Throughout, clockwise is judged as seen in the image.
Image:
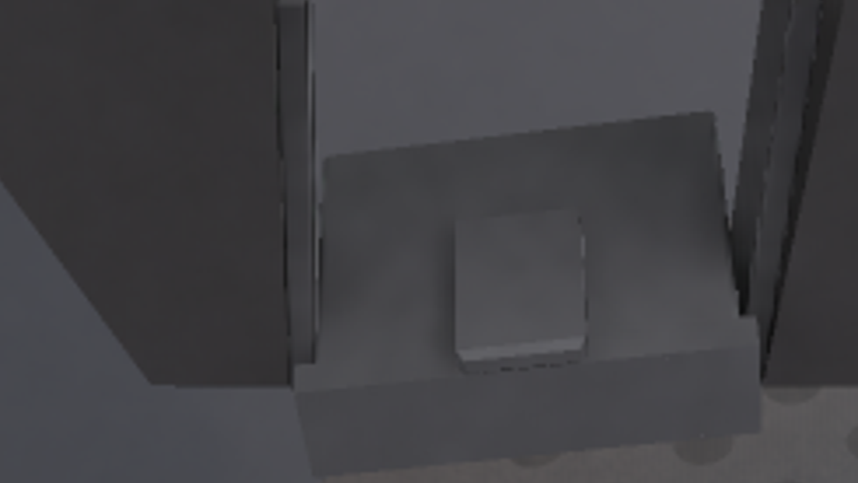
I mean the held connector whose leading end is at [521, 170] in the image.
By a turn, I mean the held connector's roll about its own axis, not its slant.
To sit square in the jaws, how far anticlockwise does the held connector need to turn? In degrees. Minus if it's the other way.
-9
